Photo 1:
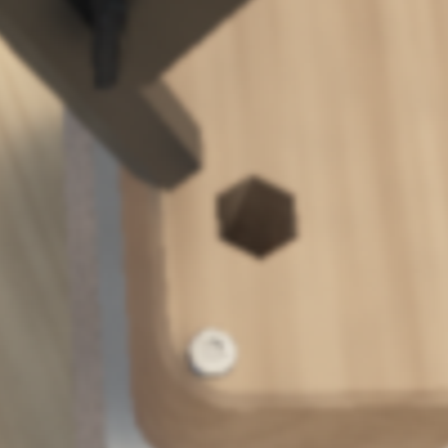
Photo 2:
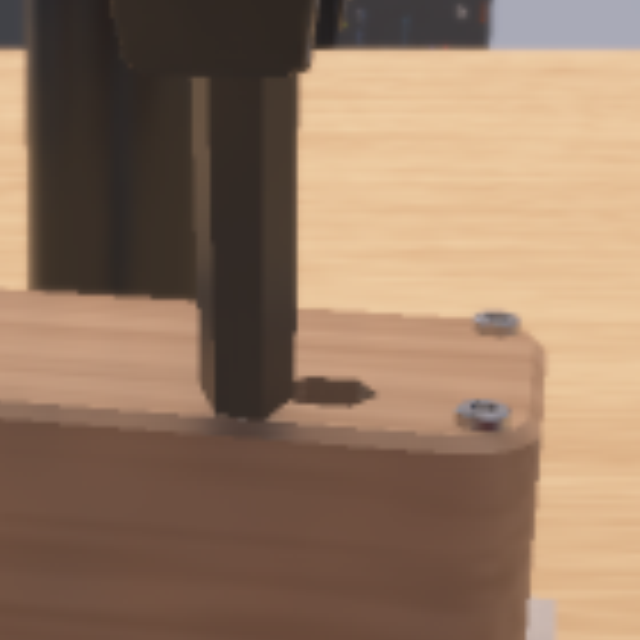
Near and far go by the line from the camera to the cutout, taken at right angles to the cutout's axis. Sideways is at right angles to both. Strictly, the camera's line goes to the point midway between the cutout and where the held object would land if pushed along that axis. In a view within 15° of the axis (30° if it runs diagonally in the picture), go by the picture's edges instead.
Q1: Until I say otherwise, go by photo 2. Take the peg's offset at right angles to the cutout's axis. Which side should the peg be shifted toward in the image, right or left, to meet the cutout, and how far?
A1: Right, 7.7 mm
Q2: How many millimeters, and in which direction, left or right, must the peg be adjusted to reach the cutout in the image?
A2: 7.7 mm, right
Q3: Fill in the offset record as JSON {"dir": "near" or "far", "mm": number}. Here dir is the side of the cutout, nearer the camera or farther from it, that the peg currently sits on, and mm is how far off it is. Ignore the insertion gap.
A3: {"dir": "near", "mm": 8.6}
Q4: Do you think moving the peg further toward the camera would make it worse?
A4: Yes
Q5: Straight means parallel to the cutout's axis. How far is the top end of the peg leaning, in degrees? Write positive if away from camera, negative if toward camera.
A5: -22°
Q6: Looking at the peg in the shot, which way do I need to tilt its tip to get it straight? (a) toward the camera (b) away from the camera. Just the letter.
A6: a
